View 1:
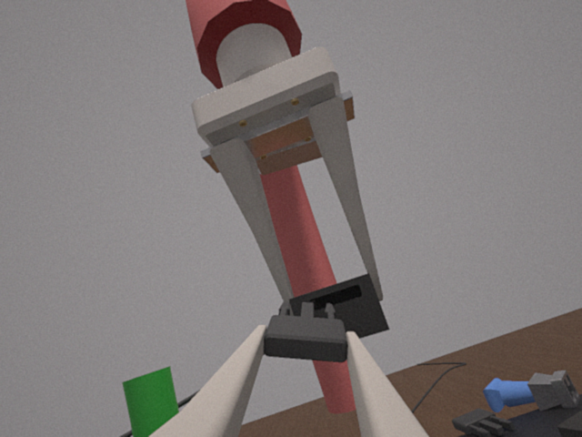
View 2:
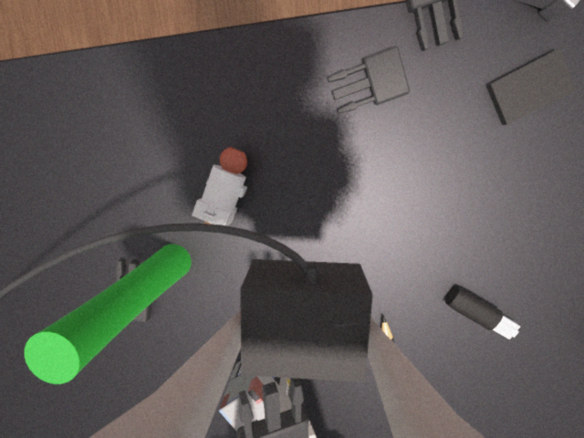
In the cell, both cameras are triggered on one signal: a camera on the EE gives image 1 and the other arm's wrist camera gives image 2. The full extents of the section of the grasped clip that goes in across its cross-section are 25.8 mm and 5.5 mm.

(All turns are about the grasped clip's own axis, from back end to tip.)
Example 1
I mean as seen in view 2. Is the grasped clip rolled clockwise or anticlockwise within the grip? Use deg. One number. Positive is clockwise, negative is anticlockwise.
0
